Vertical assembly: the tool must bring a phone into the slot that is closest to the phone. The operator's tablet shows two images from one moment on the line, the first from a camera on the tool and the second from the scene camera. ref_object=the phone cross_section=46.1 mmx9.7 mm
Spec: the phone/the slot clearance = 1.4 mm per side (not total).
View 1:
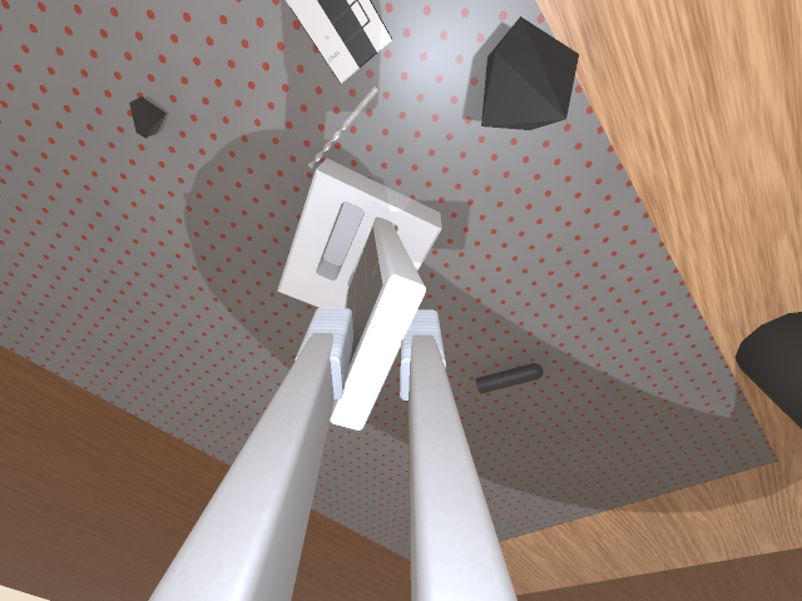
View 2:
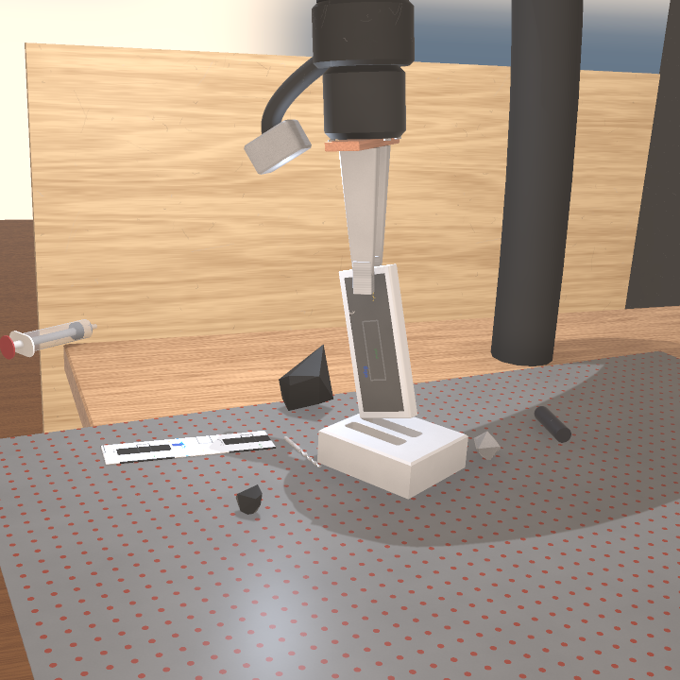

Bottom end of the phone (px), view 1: [368, 259]
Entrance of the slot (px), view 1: [371, 258]
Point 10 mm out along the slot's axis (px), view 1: [369, 266]
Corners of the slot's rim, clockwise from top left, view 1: [377, 216], [399, 226], [365, 294], [346, 286]
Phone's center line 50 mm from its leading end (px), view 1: [370, 288]
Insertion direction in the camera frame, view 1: [0.05, -0.57, 0.82]
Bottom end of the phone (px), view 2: [388, 416]
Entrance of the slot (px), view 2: [391, 425]
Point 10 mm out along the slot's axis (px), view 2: [392, 412]
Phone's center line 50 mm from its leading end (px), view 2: [378, 349]
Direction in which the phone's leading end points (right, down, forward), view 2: [0.14, 0.98, 0.10]
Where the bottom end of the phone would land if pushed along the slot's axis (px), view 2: [387, 425]
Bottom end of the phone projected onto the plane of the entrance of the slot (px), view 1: [370, 253]

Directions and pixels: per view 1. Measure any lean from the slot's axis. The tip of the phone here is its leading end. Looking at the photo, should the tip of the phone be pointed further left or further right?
It should be pointed further right.

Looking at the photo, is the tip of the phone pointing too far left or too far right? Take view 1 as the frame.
It's pointing too far left.

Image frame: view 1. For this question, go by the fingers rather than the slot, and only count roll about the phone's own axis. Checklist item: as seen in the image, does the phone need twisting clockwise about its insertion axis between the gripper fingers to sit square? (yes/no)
No

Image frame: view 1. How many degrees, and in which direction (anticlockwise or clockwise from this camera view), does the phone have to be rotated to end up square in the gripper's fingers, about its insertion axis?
22°, anticlockwise

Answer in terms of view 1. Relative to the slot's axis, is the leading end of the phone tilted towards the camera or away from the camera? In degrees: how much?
Away, 16°

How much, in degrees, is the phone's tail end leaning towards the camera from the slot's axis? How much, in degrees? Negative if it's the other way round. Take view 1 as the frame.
16

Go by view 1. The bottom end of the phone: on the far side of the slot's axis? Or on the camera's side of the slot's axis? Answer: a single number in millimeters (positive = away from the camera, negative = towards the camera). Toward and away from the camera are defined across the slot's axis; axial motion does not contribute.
-2.8

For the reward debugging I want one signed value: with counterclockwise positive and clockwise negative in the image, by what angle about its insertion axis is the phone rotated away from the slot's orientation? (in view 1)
2°
